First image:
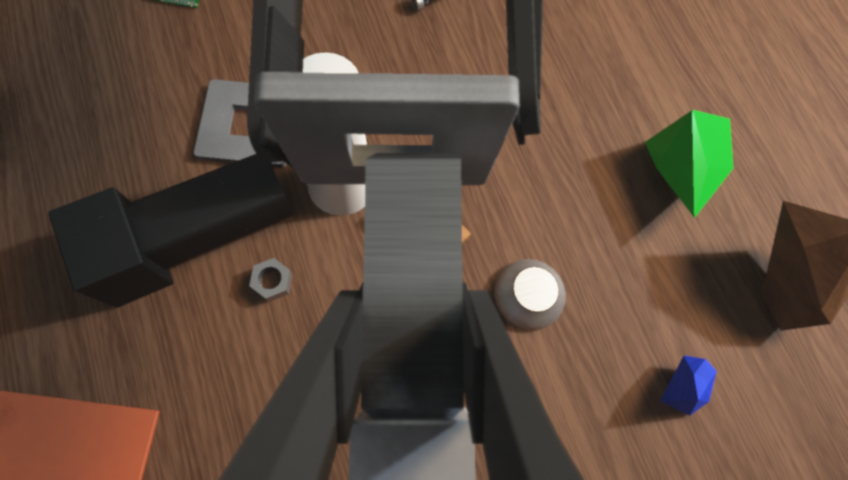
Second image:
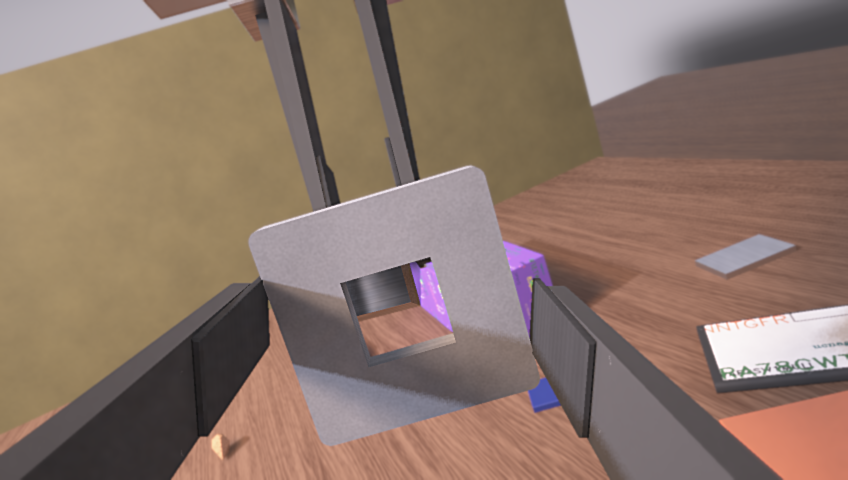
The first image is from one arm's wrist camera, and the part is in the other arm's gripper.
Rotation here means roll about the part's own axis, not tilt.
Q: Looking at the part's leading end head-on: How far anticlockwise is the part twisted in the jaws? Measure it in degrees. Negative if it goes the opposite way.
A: -17.4
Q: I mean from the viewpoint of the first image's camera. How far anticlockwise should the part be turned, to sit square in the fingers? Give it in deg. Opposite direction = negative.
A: 17.4
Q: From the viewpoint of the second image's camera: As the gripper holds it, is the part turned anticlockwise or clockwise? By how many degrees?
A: 17.4 deg anticlockwise
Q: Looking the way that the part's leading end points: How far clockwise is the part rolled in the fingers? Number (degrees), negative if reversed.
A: -17.4
